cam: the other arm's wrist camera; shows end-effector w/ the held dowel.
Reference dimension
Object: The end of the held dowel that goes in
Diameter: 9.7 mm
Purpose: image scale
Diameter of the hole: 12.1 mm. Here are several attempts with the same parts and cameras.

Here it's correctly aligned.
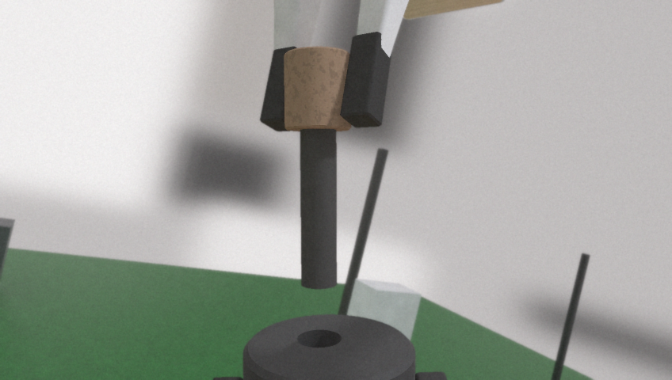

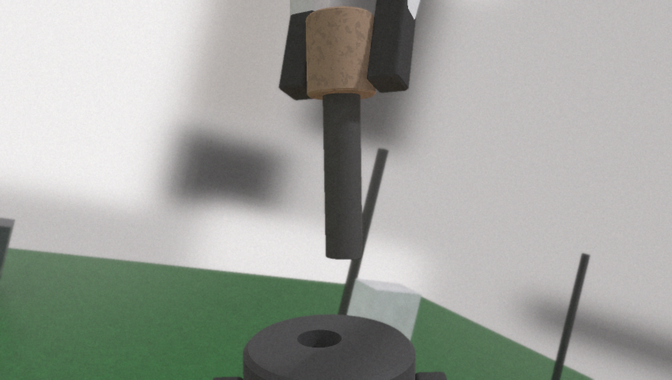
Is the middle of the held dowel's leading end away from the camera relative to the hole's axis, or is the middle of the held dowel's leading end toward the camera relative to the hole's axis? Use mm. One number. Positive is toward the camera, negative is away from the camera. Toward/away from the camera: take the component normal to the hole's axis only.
3

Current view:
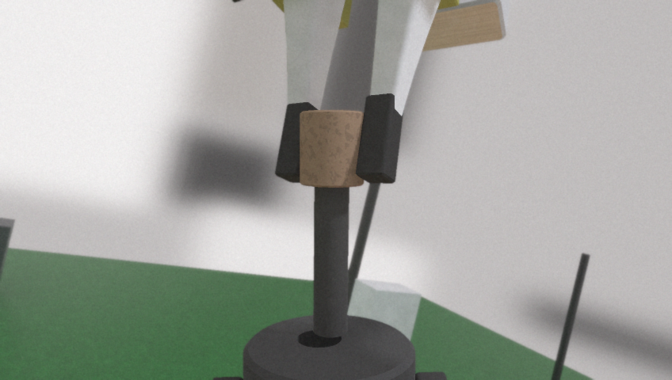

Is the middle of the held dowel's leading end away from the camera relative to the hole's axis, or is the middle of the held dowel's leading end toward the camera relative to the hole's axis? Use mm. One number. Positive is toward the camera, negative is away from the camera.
-5

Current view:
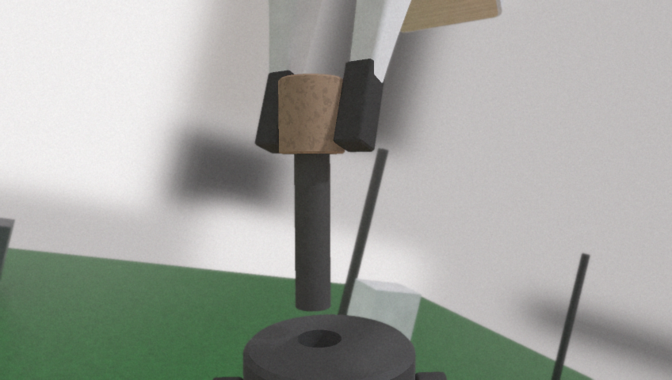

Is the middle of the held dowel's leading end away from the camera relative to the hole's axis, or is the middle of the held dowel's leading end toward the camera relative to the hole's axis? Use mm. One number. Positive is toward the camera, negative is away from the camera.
-1

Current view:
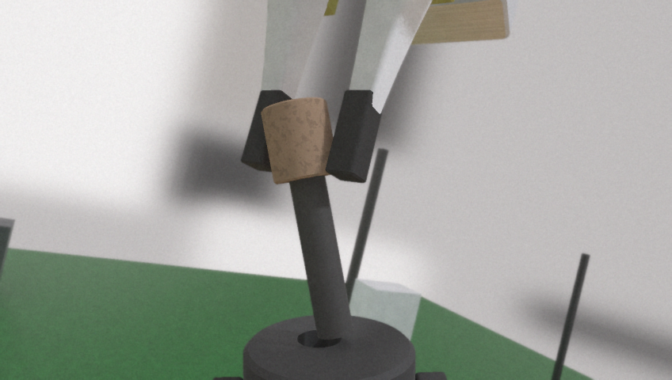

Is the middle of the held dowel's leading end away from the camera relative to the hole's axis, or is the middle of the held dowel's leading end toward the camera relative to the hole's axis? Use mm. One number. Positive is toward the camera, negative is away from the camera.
3

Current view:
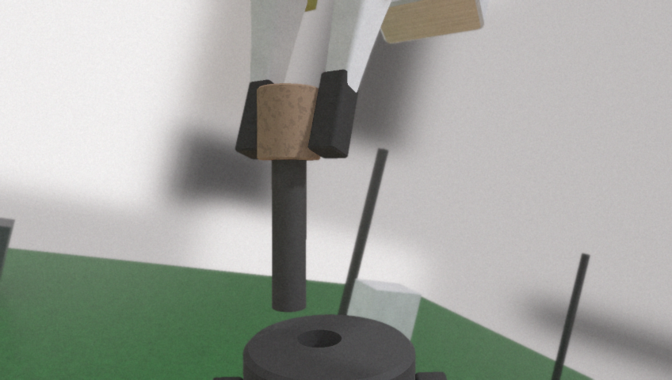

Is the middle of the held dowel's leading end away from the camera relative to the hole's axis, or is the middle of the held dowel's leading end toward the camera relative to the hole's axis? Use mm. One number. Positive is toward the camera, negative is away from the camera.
-5
